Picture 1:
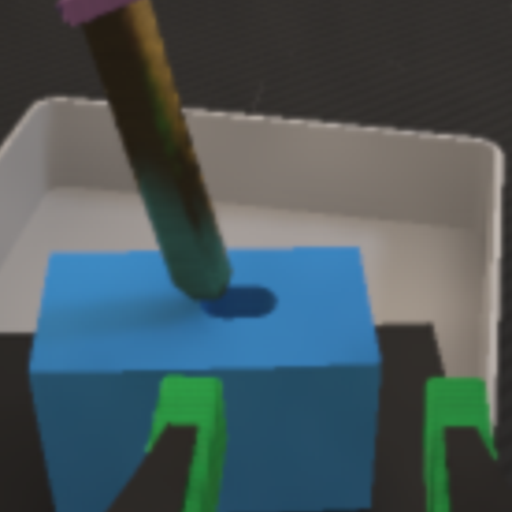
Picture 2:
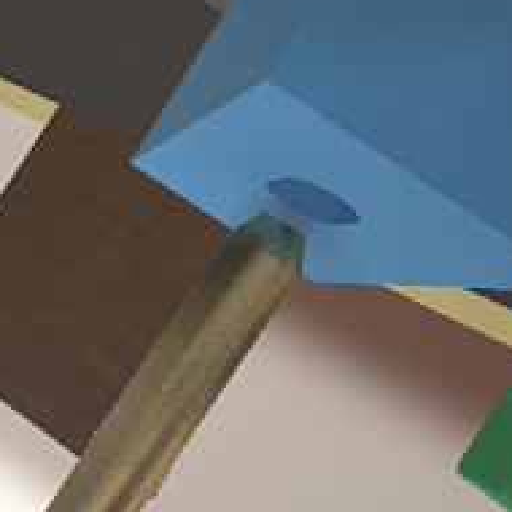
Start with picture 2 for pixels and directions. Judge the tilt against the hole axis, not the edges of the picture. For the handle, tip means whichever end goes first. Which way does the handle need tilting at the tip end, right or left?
Left

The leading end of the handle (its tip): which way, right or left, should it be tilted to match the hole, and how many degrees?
Left, 3°

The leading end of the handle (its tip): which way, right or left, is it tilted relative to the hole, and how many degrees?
Right, 3°

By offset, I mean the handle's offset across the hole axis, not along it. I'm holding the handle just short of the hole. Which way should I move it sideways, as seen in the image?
Right.

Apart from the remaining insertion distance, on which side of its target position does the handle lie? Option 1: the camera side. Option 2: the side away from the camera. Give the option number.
2

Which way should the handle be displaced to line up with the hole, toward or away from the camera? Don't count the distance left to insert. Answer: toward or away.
toward

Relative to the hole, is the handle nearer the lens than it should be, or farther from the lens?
Farther

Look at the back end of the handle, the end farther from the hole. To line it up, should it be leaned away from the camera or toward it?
Toward it

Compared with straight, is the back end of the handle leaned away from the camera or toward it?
Away from the camera

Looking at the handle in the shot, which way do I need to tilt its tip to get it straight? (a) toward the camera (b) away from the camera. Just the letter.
b
